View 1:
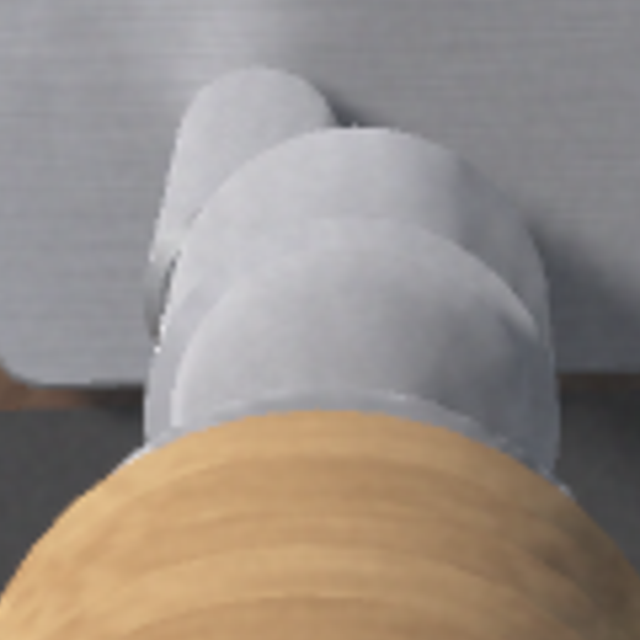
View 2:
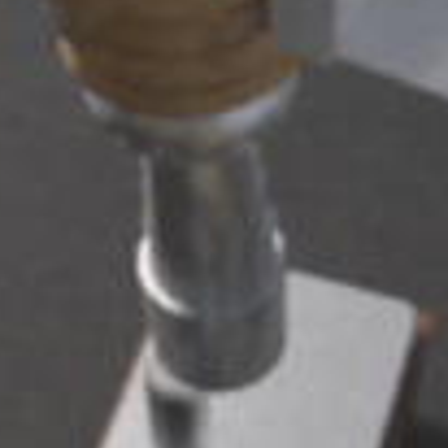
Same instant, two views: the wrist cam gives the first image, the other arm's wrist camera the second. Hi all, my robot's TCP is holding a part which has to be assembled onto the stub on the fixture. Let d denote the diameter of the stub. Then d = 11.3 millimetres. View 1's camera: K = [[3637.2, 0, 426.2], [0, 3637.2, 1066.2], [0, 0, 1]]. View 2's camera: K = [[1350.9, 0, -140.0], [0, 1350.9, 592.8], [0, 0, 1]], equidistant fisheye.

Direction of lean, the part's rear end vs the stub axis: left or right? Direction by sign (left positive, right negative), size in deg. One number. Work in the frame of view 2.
2
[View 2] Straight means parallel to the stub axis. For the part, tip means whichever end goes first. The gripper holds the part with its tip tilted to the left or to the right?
The tip is tilted to the right.
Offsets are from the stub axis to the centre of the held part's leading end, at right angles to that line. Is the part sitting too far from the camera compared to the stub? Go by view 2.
No
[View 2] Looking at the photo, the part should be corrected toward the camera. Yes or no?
No
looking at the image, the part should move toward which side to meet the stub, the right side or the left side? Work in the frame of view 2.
the left side
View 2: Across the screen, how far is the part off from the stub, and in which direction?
6.8 mm to the right
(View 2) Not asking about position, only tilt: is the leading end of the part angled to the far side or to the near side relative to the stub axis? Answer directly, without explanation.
far side
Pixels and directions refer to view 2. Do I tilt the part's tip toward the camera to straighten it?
Yes.
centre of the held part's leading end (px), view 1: (359,316)
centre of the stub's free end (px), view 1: (241,304)
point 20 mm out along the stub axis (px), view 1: (231,392)
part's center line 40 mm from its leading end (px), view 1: (343,558)
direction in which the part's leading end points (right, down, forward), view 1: [0.00, -0.45, 0.89]
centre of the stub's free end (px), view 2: (177,369)
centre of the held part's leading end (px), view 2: (219,335)
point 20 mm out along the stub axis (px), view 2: (171,293)
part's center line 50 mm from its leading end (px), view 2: (194,111)
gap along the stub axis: 10.2 mm
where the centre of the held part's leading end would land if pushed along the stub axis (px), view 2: (221,372)
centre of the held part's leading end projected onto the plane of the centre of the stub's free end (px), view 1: (359,274)
